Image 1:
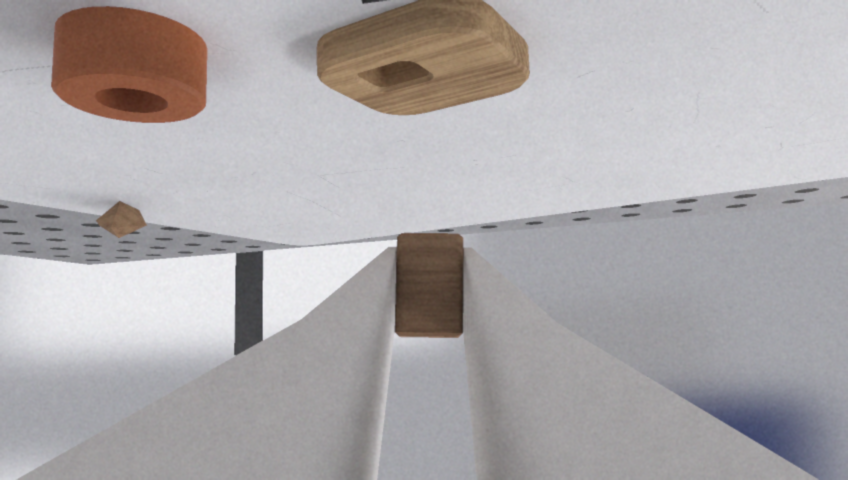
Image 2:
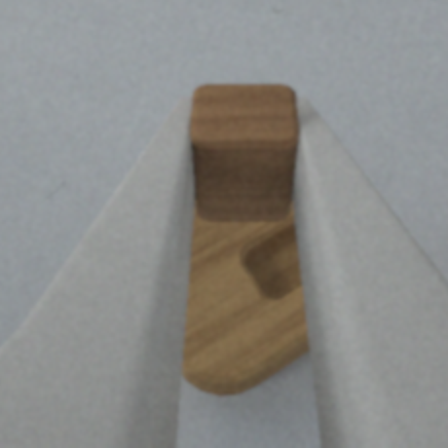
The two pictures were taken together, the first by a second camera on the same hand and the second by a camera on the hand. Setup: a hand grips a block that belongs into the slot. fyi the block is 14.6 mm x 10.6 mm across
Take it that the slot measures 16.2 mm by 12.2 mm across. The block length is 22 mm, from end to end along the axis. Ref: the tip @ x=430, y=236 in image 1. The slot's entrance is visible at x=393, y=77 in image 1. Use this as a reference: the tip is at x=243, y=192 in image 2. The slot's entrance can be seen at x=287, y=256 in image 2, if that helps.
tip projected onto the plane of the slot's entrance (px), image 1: x=424, y=60
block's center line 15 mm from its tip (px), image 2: x=244, y=140
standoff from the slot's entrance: 0.0420 m
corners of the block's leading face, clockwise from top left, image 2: x=202, y=167, x=283, y=167, x=285, y=219, x=201, y=219
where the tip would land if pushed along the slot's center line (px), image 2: x=251, y=303
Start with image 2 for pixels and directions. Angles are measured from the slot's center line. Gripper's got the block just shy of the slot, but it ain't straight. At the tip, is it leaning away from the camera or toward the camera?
Away
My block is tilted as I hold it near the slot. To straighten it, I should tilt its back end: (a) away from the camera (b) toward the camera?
a
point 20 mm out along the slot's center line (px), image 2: x=288, y=207
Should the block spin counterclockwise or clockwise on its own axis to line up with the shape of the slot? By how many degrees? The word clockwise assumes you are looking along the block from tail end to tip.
counterclockwise, 31°
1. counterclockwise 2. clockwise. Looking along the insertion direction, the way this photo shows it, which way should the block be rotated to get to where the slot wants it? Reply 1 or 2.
1
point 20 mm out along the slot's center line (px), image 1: x=395, y=155
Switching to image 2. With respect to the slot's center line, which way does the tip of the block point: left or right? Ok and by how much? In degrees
left, 3°
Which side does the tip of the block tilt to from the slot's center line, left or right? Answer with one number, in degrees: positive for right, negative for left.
-3
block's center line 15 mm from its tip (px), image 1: x=429, y=303
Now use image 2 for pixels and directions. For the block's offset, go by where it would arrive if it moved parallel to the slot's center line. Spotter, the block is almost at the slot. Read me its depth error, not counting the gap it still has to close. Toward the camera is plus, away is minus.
+9.4 mm
